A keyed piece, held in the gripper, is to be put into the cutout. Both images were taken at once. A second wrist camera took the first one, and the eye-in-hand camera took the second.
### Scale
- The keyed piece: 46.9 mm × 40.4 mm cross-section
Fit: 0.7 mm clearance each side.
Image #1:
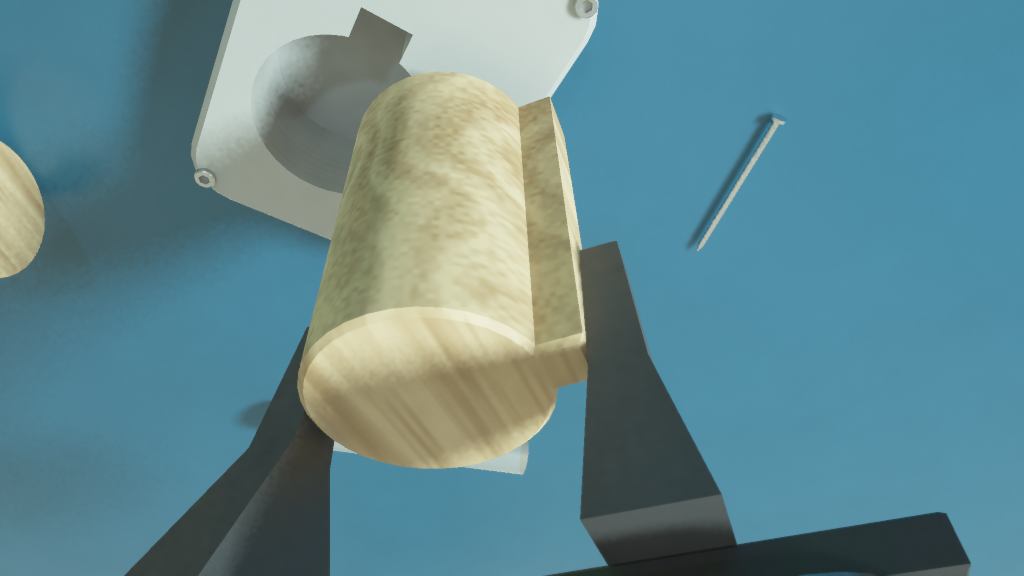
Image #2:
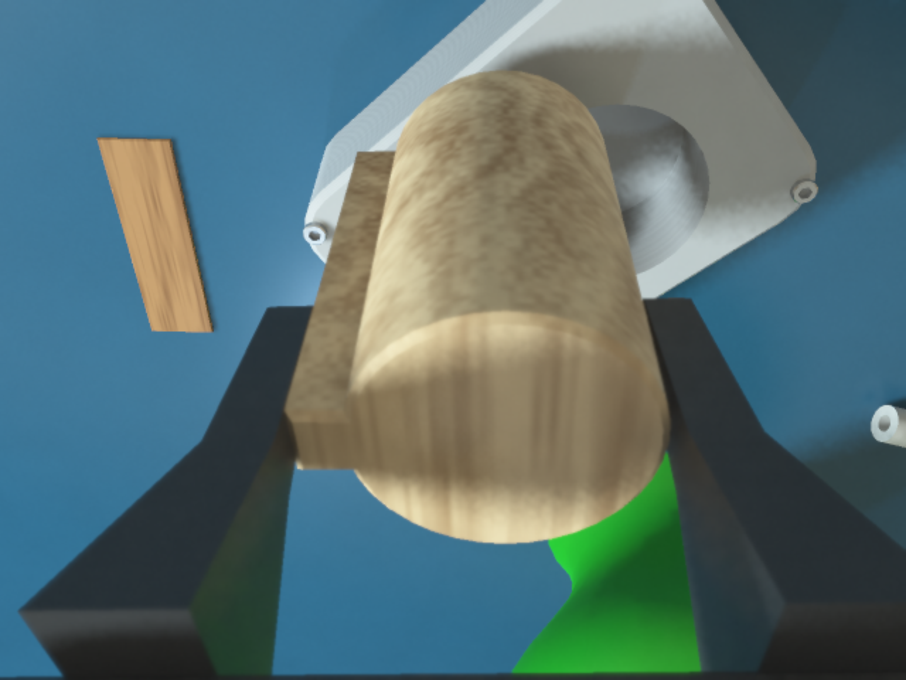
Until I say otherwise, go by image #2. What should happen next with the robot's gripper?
Turn the keyed piece 39.5° anticlockwise, as seen from its tail end. Shift the keyed piece 19.8 mm to the right and 15.6 mm further from the camera. Then guide it straight in.
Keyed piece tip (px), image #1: (446, 152)
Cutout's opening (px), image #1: (342, 121)
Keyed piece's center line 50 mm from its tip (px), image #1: (435, 305)
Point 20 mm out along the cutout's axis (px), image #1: (326, 168)
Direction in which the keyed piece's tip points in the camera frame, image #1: [-0.03, -0.70, 0.71]
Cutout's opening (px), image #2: (606, 200)
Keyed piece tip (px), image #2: (499, 172)
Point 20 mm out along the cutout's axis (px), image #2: (620, 254)
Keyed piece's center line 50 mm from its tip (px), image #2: (502, 337)
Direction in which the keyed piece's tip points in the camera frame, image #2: [0.04, -0.63, 0.77]
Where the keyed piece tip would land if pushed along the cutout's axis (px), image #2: (498, 151)
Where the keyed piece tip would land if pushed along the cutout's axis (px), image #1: (449, 133)
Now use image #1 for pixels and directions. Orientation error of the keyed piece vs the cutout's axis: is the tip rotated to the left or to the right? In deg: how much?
Left, 1.5°
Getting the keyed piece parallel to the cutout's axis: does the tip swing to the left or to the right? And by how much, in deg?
Right, 1.5°
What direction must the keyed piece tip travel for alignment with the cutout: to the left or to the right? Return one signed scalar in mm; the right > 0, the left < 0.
-24.8
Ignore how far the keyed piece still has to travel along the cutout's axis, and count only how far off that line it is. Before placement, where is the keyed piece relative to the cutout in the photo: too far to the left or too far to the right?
It's too far to the right.
